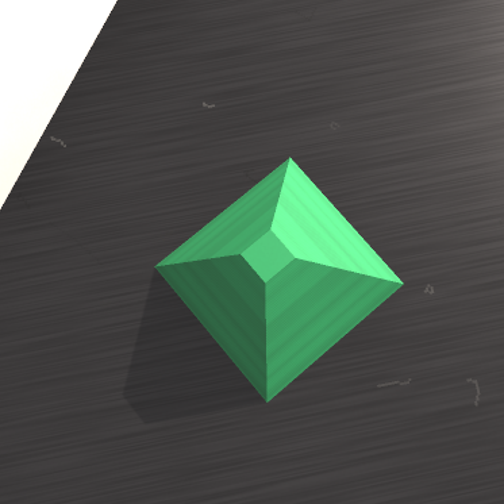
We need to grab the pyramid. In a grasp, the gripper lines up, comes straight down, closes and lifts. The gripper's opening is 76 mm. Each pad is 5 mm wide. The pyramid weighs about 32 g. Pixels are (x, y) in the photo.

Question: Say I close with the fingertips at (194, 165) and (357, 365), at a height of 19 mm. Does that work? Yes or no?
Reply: No
